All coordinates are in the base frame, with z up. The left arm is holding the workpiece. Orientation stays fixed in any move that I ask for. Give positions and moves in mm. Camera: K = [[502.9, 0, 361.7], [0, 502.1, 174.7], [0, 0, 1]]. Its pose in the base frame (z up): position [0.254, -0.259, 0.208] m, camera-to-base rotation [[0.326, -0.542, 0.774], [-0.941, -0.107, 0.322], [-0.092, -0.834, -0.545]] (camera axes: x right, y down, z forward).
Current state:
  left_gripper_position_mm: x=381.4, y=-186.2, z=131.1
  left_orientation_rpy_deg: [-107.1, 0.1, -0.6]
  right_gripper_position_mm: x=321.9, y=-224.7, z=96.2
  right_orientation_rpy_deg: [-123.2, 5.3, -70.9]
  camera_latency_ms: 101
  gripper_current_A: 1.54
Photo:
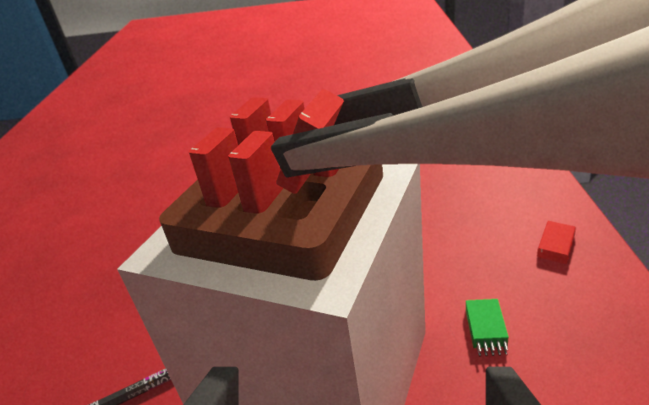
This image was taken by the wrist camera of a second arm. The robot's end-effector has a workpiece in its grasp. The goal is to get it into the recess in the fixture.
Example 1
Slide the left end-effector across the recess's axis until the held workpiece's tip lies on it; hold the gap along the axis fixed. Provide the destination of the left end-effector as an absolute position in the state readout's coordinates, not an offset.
x=381.1, y=-186.3, z=131.1

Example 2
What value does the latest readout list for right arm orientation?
[-123.2, 5.3, -70.9]
